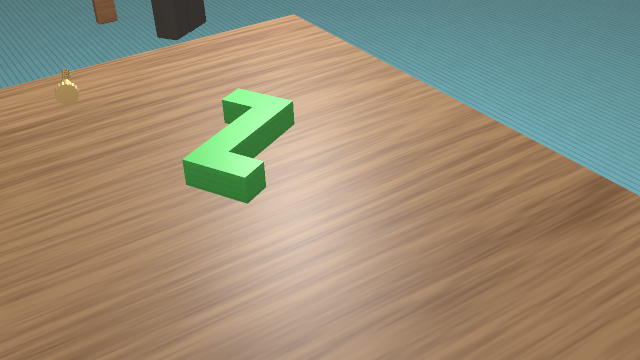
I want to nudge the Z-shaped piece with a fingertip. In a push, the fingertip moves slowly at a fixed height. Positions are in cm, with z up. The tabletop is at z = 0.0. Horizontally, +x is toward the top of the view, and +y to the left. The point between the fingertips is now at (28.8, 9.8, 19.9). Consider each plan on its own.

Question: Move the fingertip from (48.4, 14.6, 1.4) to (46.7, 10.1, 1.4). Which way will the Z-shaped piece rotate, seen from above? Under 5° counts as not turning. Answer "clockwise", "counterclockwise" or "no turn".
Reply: counterclockwise

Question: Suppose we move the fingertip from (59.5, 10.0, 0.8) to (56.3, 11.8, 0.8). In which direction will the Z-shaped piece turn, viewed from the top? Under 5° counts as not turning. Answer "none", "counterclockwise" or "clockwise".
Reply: counterclockwise

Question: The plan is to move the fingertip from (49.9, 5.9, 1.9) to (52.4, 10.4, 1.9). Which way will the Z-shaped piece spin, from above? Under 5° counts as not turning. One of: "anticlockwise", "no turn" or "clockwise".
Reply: anticlockwise

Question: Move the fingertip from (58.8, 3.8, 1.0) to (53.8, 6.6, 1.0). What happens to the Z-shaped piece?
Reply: It slides along with almost no turn.

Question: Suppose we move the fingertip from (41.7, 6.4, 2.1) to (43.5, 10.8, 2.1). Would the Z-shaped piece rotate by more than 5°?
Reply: Yes.

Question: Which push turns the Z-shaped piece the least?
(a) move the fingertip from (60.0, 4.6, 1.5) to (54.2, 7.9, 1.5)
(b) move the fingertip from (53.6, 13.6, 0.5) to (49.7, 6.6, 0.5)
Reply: (a)

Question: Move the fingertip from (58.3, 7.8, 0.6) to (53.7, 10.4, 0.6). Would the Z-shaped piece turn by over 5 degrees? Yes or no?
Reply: Yes
